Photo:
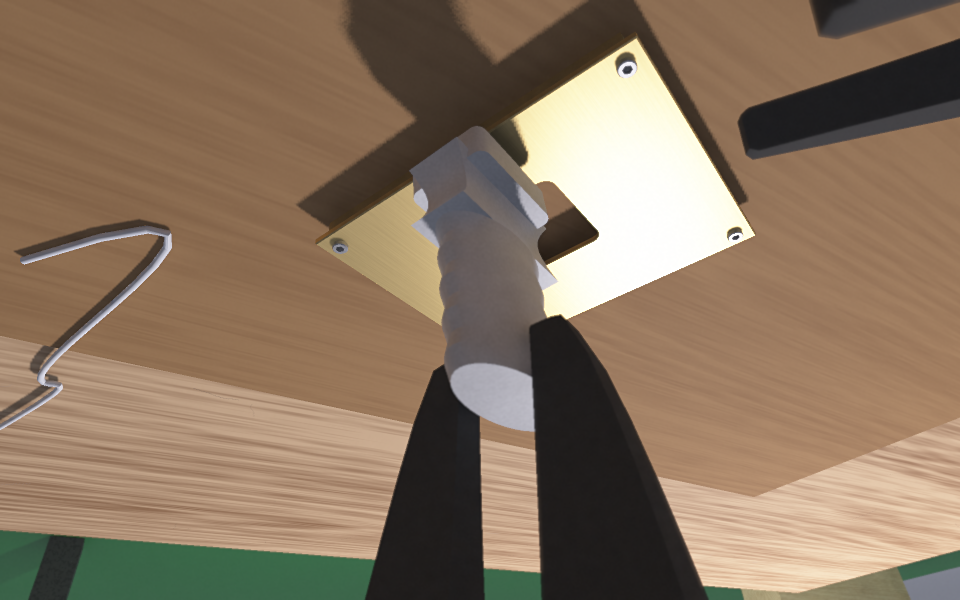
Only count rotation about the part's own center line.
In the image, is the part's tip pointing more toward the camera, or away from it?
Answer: away
